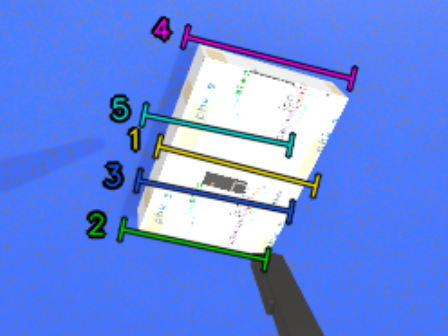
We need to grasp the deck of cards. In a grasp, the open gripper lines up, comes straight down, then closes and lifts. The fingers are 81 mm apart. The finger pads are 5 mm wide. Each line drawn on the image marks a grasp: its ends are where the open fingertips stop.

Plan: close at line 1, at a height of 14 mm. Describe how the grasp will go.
It's held firmly, and lifts cleanly.
